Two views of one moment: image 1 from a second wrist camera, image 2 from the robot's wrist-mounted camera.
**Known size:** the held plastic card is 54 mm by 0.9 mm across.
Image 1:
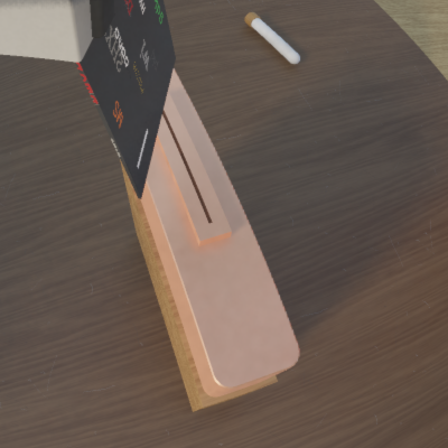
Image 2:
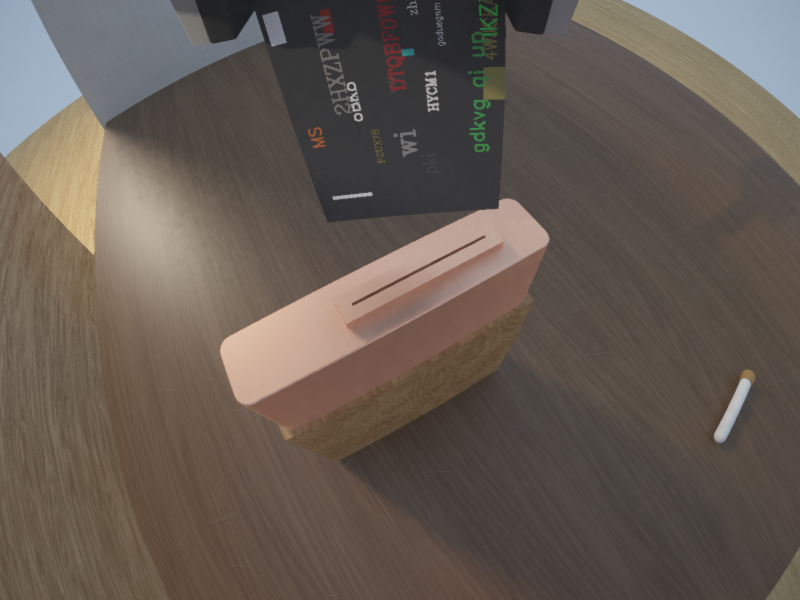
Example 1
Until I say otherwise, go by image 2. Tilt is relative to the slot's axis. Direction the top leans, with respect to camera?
Away from the camera.
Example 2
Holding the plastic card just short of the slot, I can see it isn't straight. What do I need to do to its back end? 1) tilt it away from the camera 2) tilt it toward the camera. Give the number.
2
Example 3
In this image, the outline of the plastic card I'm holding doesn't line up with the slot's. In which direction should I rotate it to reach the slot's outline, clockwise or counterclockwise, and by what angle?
Counterclockwise, 30°.
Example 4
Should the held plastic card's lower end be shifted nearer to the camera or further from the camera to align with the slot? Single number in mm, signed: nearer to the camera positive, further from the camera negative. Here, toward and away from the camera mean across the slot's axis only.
7
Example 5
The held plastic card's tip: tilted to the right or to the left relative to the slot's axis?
Right
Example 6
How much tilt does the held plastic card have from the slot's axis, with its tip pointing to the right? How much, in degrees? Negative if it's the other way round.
4
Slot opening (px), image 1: (182, 156)
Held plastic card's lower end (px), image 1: (159, 121)
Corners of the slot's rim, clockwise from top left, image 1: (157, 104), (160, 103), (211, 219), (207, 220)
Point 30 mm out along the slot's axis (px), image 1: (182, 97)
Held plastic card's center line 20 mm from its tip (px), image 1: (146, 76)
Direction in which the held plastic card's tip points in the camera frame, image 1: [0.23, 0.32, 0.92]
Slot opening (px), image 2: (422, 268)
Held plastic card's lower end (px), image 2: (411, 214)
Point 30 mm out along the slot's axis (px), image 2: (420, 210)
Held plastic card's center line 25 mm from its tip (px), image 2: (401, 146)
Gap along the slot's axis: 21 mm
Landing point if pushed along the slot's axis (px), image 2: (413, 253)
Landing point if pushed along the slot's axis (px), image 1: (162, 159)
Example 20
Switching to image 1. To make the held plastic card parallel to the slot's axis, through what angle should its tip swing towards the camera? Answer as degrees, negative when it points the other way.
2
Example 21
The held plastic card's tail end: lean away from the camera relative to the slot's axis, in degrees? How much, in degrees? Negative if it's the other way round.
-2
